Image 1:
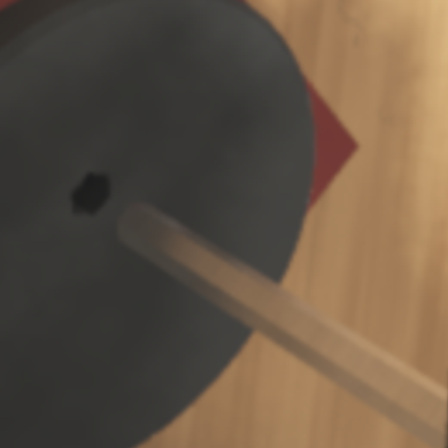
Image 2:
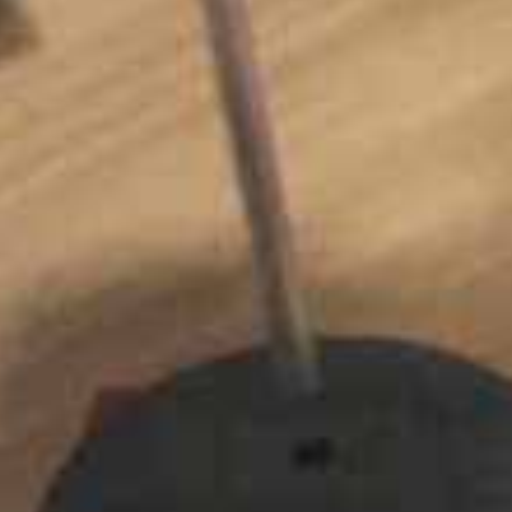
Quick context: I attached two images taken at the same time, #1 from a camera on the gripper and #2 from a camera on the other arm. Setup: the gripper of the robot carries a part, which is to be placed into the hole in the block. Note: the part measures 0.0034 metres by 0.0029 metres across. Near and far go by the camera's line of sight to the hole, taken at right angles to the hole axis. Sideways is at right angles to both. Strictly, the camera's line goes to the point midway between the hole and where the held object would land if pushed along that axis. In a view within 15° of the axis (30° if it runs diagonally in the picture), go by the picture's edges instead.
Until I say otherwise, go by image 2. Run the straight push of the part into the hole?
Yes. It's lined up and straight, so guide it straight in.
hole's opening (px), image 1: (91, 194)
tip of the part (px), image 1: (132, 221)
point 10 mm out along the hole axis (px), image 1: (156, 236)
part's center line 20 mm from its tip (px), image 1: (281, 316)
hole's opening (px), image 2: (313, 453)
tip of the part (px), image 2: (300, 387)
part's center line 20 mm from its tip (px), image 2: (253, 161)
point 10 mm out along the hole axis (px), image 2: (292, 349)
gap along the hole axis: 6.4 mm
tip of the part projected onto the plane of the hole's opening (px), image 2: (313, 453)
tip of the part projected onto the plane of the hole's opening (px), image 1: (91, 194)
